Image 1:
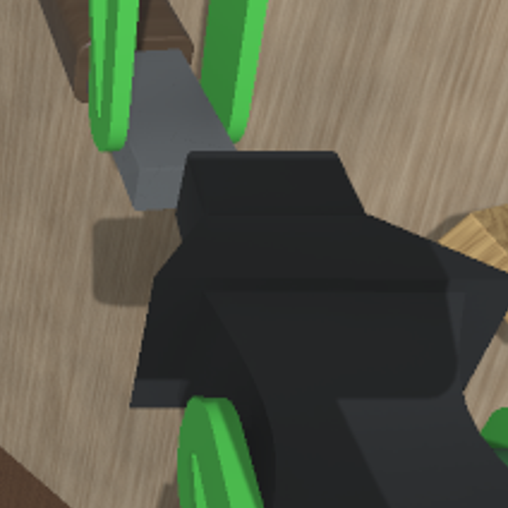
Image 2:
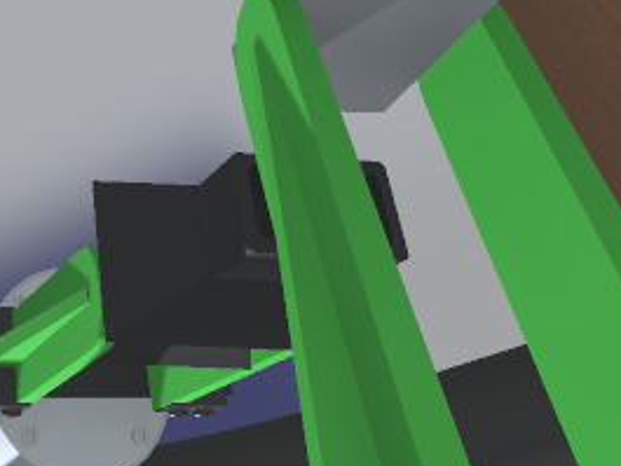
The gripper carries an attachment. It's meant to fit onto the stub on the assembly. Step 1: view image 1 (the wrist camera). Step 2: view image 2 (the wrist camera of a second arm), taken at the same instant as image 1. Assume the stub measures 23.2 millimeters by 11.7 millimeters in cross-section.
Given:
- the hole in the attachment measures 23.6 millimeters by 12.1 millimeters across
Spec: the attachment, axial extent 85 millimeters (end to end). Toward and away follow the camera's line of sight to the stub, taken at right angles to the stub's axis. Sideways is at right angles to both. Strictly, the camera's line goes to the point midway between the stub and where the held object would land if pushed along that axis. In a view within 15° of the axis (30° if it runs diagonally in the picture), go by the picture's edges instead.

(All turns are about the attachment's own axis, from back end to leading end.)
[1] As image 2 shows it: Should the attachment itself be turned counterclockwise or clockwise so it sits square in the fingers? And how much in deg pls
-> counterclockwise, 1.9 degrees

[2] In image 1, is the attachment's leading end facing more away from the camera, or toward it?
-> away
